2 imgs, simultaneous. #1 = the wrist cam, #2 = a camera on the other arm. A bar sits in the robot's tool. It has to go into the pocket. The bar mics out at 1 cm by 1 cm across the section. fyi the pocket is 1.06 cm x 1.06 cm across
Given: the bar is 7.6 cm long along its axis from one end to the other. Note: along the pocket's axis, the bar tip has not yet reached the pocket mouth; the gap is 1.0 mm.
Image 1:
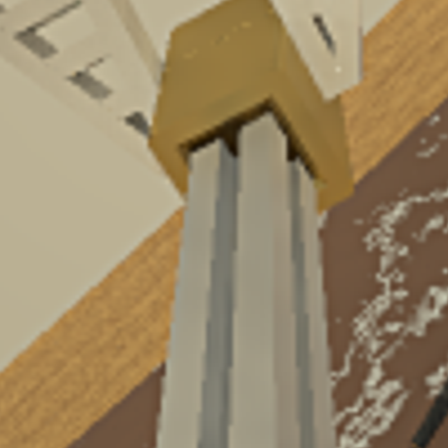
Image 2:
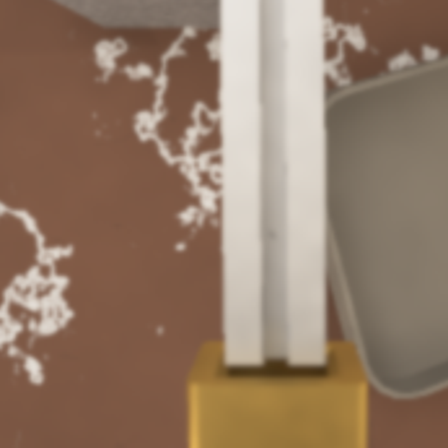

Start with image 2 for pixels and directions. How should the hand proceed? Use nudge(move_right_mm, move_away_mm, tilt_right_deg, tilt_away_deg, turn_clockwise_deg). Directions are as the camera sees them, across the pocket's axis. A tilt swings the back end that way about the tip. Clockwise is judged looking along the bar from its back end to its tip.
nudge(0.2, 0.0, 0, 0, 0)
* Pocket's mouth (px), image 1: (251, 166)
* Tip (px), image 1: (253, 169)
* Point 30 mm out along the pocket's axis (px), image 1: (248, 301)
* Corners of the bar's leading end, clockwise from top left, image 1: (191, 153), (270, 112), (314, 184), (236, 223)
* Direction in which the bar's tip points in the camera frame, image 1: [0.03, -0.26, 0.96]
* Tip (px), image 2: (275, 352)
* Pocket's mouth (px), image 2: (277, 361)
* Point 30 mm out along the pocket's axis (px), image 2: (276, 76)
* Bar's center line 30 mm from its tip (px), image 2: (273, 66)
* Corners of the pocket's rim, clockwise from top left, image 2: (231, 348), (325, 348), (330, 374), (224, 374)
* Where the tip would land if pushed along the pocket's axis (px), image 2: (275, 361)
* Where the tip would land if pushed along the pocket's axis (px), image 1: (253, 165)
